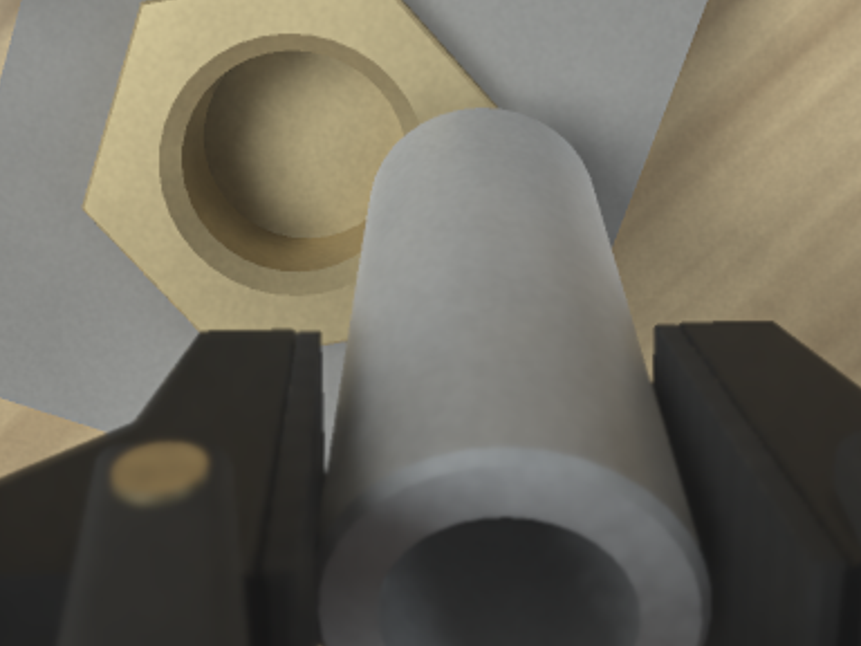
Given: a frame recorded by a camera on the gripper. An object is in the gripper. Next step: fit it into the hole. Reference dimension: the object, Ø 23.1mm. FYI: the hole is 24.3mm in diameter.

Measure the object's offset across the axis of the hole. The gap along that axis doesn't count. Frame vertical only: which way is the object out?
Toward the bottom
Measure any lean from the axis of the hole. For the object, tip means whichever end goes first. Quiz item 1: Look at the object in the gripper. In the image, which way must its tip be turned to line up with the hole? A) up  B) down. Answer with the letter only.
B
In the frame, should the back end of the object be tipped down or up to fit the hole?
up
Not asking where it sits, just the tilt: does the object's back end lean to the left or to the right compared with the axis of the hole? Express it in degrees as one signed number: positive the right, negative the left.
-2.2
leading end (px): [481, 212]
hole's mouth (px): [292, 167]
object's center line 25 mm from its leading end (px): [490, 356]
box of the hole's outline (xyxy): [178, 53, 407, 277]
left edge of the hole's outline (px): [177, 166]
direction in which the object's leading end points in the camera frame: [0.07, -0.36, 0.93]
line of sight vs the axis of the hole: 14.8 degrees
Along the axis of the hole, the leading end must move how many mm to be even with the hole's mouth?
Hard to tell from nearly end-on: roughly 0 to 8 mm. A side view would help.
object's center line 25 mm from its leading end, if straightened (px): [504, 299]
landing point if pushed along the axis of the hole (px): [479, 205]
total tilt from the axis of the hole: 11.7 degrees
